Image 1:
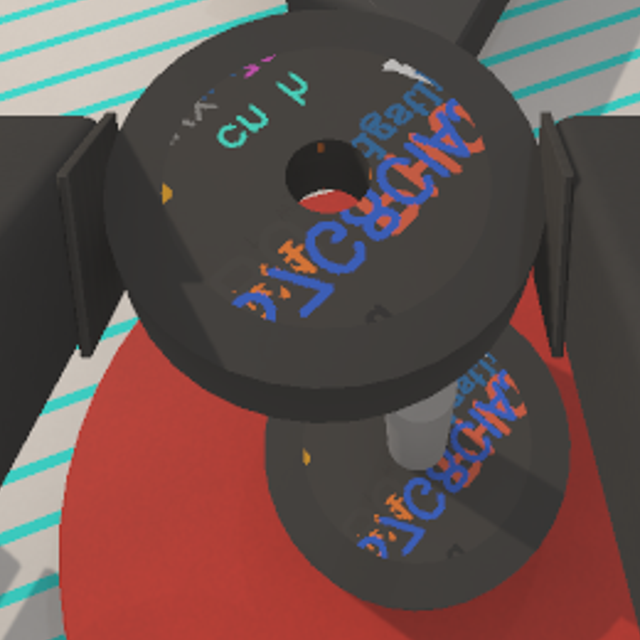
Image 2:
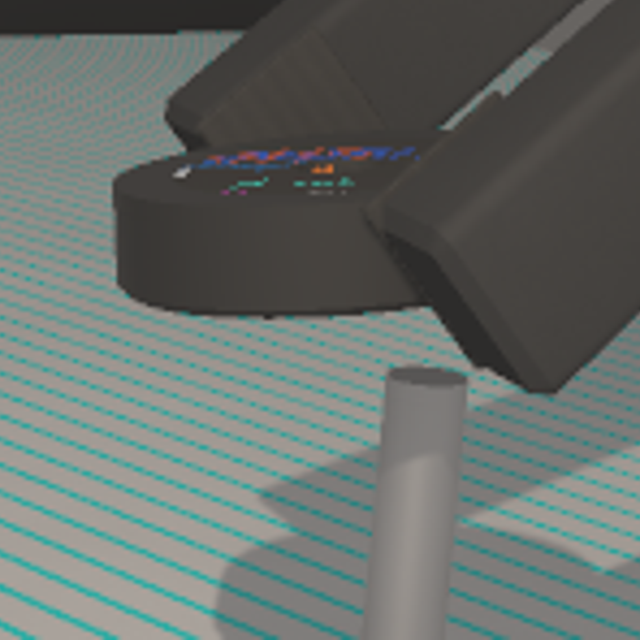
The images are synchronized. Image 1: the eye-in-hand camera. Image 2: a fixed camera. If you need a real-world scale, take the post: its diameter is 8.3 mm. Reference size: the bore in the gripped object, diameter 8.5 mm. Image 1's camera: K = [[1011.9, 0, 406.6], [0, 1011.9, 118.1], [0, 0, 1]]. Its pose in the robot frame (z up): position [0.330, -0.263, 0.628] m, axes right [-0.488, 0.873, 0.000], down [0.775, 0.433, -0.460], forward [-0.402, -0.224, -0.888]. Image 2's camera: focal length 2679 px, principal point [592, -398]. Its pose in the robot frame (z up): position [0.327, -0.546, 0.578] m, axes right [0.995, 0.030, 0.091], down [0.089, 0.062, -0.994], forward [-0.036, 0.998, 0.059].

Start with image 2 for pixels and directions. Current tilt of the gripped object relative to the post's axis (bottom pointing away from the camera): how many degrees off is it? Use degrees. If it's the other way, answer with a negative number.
0

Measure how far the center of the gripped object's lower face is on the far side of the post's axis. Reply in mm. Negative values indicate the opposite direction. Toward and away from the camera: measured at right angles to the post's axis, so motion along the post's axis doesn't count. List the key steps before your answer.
Image 2: bottom at [347, 269], post at [427, 376]
Image 1: bottom at [329, 224], post at [419, 384]
Let g be the gap along the axis, d the offset away from image 2's camera, and s the offset to the right in image 2
s ≈ -8.7 mm
In image 2 it looks 9.0 mm out along the axis: 0.97 g + 0.22 d = 9.0
In image 1 it looks -10.4 mm across the axis (right is positive): 0.93 d - 0.36 s = -10.4
Solving: g = 12.6 mm, d = -14.6 mm
Final answer: -14.6

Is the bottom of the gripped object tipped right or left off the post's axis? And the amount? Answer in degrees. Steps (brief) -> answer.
Bottom at [347, 269]
10 mm back along its center line: [341, 163]
If it were straight, that would be at [357, 163]
The difference has a component of 15.4 px left
At about 10.58 px/mm, that's 15.4 / 10.58 = 1.5 mm
Its tail end leans asin(1.5 / 10) = 9° that way, so its bottom points right
Final answer: 9° right

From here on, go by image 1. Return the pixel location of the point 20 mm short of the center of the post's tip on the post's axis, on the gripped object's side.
[422, 335]

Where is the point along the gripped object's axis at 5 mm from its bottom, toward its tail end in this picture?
[328, 200]

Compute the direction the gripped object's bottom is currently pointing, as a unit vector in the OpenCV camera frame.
[-0.06, 0.57, 0.82]

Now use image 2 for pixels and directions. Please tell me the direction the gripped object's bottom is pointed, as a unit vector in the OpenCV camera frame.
[0.05, 1.00, -0.05]

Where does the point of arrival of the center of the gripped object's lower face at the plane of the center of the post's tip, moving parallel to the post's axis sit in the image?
[334, 404]

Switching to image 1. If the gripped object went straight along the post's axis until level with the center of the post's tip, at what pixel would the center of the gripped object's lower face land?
[336, 264]
